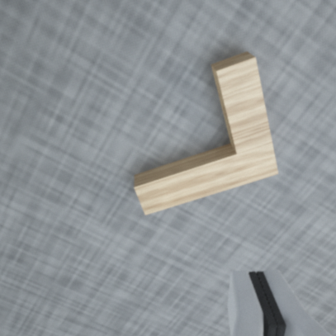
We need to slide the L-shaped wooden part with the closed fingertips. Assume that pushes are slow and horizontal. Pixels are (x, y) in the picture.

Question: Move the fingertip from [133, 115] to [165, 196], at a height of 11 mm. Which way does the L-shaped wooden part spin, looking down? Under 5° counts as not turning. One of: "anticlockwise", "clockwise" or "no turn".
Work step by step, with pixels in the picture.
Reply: In the picture, it goes mostly down.
The center of mass is at [216, 150].
The push's line passes left of the center of mass.
Pushing down, left of the center of mass, turns it counterclockwise.
Answer: anticlockwise
